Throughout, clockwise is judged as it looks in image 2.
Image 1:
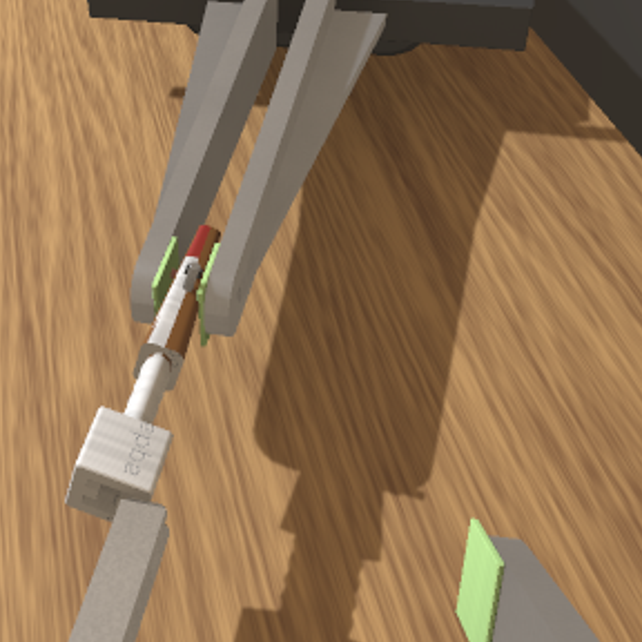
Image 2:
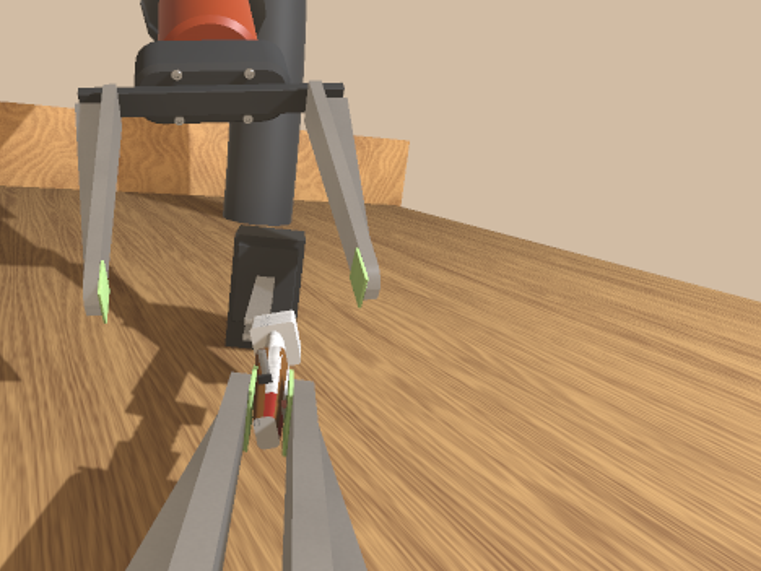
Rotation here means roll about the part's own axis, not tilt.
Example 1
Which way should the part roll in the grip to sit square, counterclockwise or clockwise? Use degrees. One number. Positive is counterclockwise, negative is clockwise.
-17
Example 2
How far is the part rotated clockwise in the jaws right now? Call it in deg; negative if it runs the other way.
-17
